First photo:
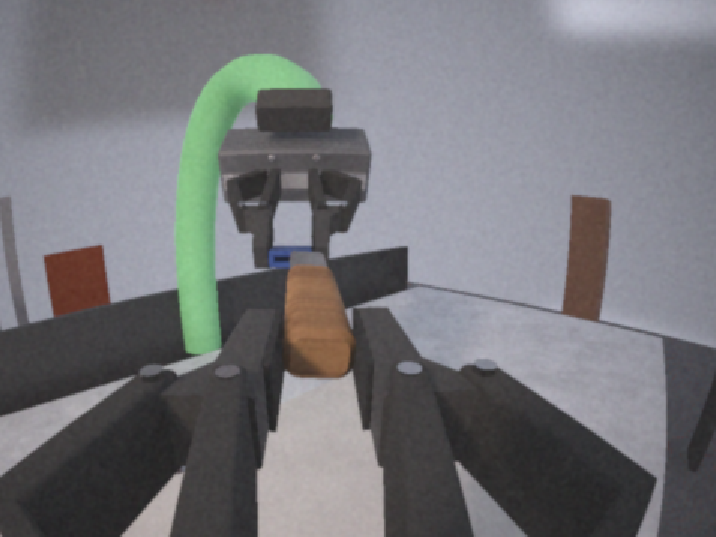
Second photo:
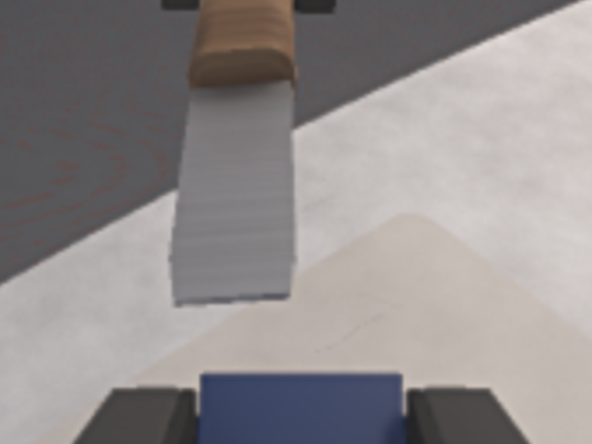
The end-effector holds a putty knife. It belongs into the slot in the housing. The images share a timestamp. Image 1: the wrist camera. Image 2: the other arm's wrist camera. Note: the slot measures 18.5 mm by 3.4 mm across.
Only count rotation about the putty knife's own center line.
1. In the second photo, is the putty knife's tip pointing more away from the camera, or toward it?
Toward
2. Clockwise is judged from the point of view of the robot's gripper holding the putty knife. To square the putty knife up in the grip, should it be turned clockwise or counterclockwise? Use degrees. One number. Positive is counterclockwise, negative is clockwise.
+5
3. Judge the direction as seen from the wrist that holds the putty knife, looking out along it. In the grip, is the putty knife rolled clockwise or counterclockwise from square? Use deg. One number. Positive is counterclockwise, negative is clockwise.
-5
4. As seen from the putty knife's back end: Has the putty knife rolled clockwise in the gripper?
Yes
